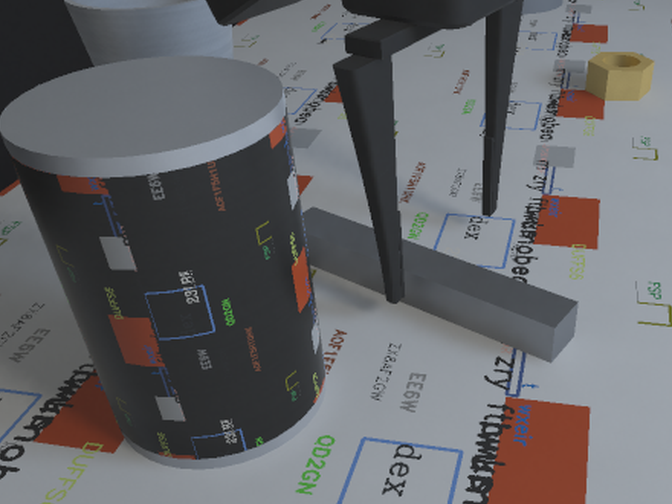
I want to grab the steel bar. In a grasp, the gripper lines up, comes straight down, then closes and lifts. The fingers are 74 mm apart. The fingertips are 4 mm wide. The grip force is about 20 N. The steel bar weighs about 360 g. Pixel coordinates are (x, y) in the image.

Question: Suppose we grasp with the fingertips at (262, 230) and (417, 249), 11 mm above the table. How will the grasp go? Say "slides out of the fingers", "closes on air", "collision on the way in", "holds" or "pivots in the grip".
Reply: slides out of the fingers
